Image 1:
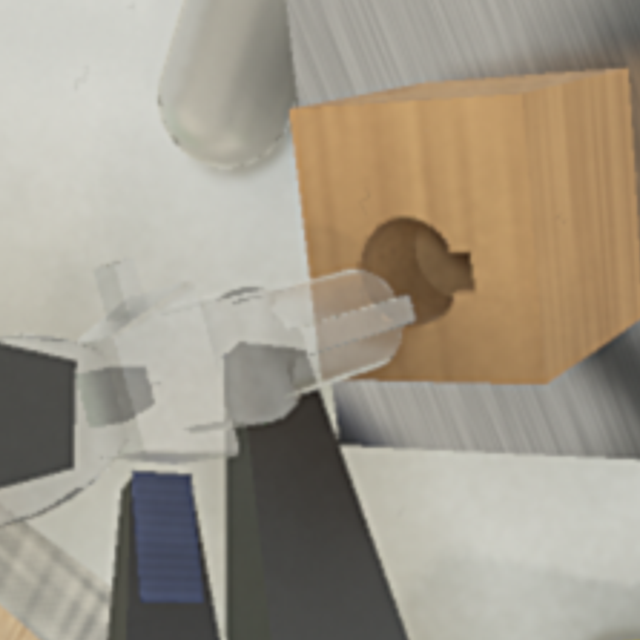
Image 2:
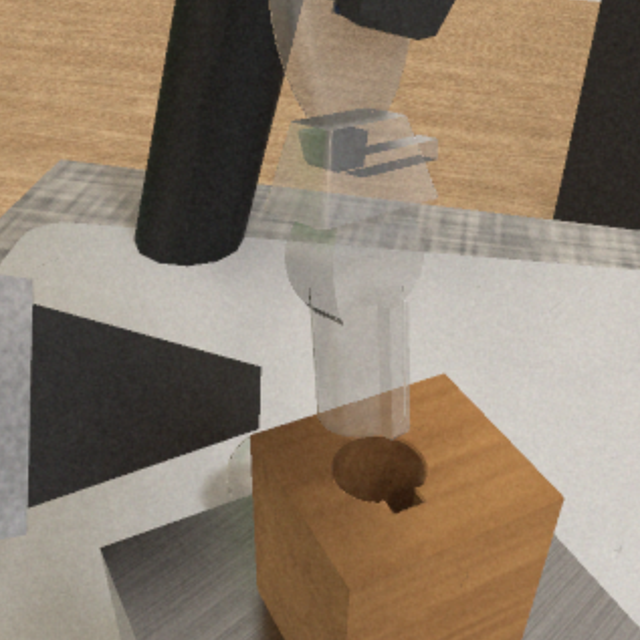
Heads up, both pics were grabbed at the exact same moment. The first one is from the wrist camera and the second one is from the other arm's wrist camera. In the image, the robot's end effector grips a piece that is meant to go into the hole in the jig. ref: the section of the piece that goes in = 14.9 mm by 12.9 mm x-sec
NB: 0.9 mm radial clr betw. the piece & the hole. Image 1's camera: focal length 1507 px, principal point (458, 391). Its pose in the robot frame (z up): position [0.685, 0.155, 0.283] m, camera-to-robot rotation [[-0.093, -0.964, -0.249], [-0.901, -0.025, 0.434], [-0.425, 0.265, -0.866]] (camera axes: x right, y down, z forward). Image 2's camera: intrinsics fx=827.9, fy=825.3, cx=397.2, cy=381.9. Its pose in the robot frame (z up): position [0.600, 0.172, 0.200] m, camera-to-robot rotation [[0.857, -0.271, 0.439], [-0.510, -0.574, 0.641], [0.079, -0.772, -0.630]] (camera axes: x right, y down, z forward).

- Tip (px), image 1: (365, 318)
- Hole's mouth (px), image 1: (407, 273)
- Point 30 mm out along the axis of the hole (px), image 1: (290, 323)
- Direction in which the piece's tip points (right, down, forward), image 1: [0.60, -0.24, 0.76]
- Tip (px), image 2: (361, 415)
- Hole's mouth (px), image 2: (378, 466)
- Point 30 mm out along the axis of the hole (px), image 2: (392, 308)
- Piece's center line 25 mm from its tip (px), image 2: (355, 253)
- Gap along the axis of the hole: 11.8 mm
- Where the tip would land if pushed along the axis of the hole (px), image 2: (357, 471)
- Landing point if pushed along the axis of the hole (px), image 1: (407, 298)
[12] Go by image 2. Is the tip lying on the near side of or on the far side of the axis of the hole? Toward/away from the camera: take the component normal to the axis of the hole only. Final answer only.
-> Near side
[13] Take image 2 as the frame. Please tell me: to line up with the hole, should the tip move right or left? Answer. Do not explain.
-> Right
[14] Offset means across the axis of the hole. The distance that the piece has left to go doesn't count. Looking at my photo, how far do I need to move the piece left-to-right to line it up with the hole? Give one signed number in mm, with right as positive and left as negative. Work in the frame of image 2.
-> +3.1 mm
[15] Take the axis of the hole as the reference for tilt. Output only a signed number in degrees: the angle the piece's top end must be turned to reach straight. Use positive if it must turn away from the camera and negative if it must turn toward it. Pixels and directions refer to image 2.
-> -11
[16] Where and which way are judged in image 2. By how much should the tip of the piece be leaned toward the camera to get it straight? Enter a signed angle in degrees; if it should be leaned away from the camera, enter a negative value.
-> -11°
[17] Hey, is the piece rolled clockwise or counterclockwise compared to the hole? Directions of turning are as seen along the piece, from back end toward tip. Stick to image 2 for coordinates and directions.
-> Counterclockwise
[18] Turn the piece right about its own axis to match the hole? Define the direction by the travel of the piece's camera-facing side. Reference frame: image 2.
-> No
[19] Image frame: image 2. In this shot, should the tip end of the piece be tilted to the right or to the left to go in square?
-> It should be tilted to the left.
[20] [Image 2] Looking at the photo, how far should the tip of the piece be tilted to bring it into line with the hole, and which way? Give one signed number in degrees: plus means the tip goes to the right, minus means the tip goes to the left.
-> -6°
